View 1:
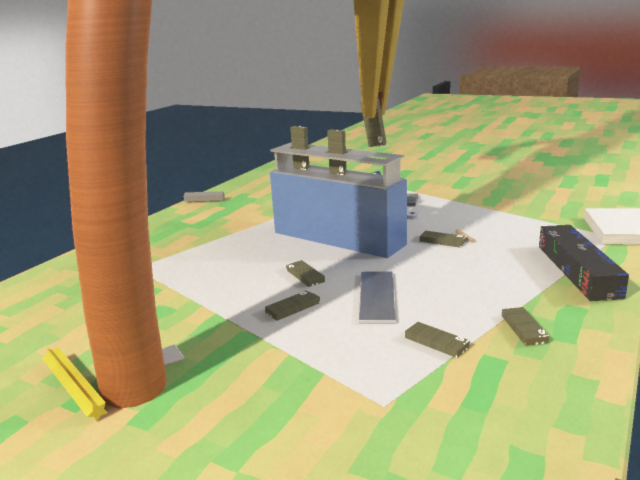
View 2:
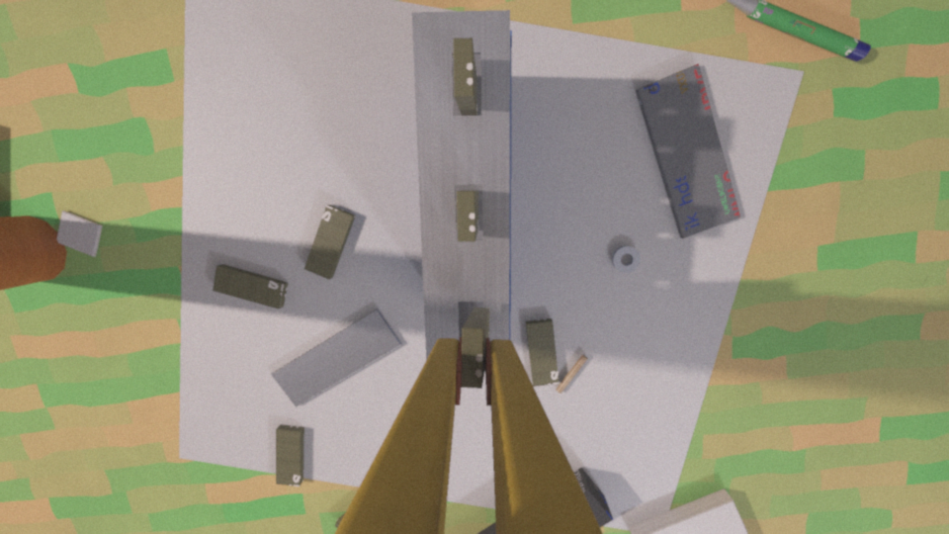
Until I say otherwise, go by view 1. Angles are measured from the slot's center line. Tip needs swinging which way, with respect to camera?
Away from the camera.
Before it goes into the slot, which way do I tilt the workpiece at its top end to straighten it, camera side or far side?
Camera side
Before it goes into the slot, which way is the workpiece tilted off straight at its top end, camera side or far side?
Far side
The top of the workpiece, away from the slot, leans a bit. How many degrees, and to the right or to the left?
9° to the left
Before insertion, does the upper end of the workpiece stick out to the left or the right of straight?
left
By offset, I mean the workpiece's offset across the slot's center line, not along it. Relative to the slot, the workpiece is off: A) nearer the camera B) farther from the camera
B
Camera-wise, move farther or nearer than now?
Nearer
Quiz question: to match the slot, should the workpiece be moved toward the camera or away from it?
Toward it
